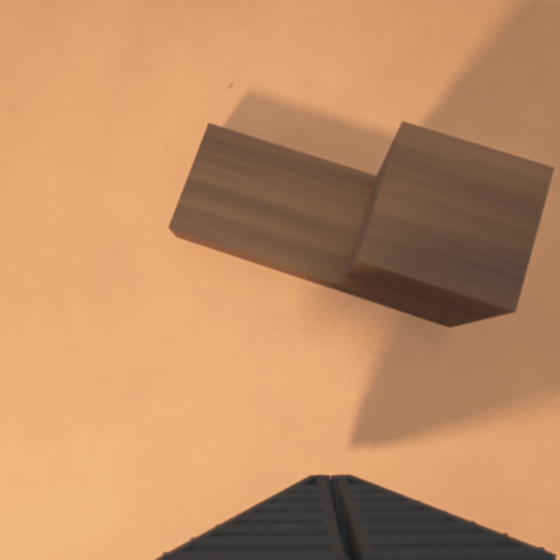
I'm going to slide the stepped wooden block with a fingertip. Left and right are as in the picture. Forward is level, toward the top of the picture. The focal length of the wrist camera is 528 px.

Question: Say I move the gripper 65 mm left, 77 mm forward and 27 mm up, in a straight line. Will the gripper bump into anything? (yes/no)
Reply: no

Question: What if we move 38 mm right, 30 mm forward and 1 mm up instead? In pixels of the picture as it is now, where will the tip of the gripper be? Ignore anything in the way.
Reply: [481, 364]

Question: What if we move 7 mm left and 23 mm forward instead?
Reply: [299, 393]
